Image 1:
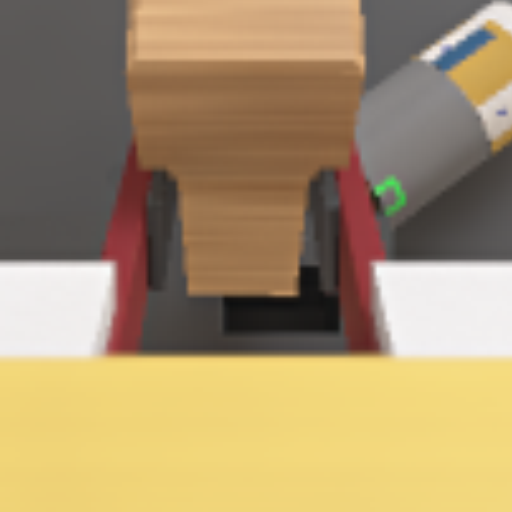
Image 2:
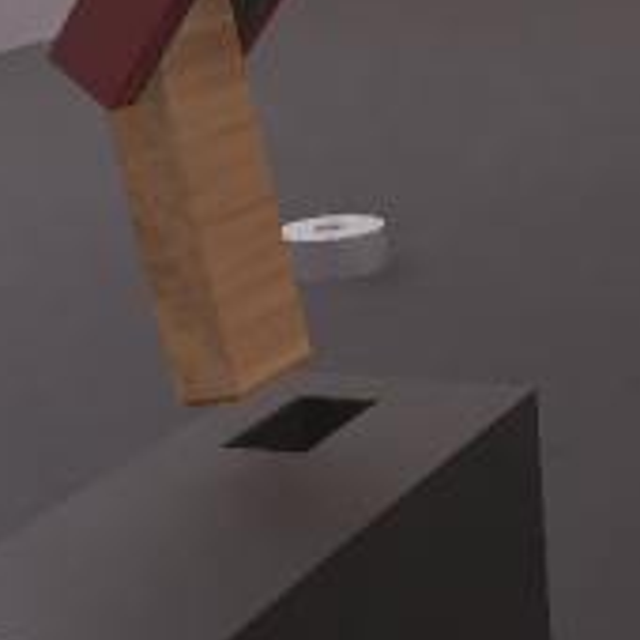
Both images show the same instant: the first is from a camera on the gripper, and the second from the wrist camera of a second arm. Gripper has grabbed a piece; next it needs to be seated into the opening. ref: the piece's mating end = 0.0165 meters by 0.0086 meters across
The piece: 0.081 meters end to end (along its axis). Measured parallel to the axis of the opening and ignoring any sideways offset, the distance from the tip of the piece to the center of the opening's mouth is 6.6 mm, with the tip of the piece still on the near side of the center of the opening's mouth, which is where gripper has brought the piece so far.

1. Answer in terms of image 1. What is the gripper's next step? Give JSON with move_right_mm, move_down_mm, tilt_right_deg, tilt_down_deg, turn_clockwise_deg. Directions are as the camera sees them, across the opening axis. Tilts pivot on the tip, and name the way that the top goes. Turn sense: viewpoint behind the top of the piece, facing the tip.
{"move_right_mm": 6.1, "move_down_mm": 3.0, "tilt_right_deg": 0, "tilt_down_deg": 9, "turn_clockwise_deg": 0}
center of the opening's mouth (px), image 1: (280,299)
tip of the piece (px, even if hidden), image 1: (242,271)
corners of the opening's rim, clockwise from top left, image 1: (221,265), (337,265), (339,332), (221,332)
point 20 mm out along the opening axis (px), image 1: (283,271)
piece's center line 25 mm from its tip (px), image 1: (242,203)
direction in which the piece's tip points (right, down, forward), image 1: [0.00, 0.53, 0.85]
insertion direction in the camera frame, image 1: [0.00, 0.39, 0.92]
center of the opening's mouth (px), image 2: (301,422)
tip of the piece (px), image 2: (248,384)
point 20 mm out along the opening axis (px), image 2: (285,260)
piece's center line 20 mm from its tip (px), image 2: (207,219)
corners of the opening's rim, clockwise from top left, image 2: (222,446), (300,395), (377,400), (303,452)
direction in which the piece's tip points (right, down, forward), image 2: [0.18, 0.90, 0.38]
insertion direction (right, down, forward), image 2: [0.03, 0.90, 0.44]
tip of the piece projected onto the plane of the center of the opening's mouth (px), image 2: (254,437)
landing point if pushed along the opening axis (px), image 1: (242,280)
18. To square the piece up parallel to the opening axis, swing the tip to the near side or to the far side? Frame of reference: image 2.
far side
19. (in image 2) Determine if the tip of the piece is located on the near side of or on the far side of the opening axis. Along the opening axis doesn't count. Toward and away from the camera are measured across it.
near side
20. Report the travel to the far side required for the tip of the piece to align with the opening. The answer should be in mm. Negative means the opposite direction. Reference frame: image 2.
3.6
